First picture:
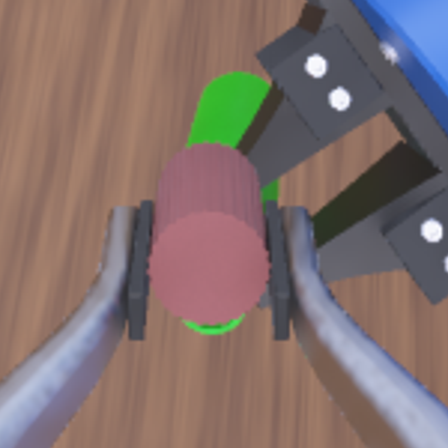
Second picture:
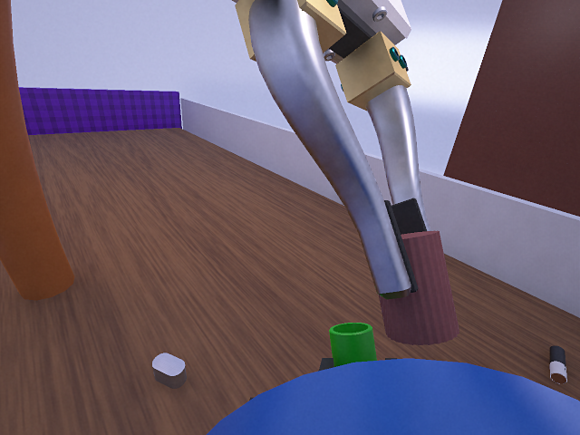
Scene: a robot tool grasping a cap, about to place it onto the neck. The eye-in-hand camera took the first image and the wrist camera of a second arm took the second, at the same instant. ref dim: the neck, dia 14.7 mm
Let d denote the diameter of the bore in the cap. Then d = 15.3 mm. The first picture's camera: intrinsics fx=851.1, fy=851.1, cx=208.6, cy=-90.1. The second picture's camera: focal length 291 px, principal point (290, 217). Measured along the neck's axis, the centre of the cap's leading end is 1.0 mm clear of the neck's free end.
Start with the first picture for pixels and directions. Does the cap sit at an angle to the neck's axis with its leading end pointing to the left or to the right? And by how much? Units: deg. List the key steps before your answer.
Leading end at (209, 190)
20 mm back along its center line: (209, 243)
If it were straight, that would be at (198, 243)
The difference has a component of 10.7 px to the right
At about 5.89 px/mm, that's 10.7 / 5.89 = 1.8 mm
Its tail end leans asin(1.8 / 20) = 5° that way, so its leading end points to the left
Answer: 5 degrees left
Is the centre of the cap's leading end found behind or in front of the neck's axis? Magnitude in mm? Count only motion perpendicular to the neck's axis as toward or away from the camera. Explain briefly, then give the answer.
The first picture: leading end at (209, 190), neck at (210, 301)
The second picture: leading end at (420, 331), neck at (350, 327)
Let g be the gap along the axis, d the offset away from the first picture's camera, and s the offset to the right in the first picture
s ≈ -4.0 mm
In the first picture it looks -19.1 mm out along the axis: 0.54 g + 0.84 d + 0.02 s = -19.1
In the second picture it looks -2.2 mm out along the axis: 0.97 g + 0.17 d - 0.19 s = -2.2
Solving: g = 1.0 mm, d = -23.3 mm
Answer: 23.3 mm in front
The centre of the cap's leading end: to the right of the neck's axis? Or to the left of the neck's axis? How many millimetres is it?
4.0 mm left
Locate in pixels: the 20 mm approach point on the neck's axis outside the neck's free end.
(199, 367)
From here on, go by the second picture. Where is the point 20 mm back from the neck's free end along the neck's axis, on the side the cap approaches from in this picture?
(342, 269)
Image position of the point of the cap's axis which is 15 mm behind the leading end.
(410, 279)
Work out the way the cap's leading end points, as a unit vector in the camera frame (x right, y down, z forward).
[0.17, 0.98, -0.05]
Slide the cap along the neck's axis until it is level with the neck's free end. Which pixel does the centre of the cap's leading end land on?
(421, 334)
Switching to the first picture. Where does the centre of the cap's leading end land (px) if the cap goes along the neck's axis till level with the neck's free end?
(209, 188)
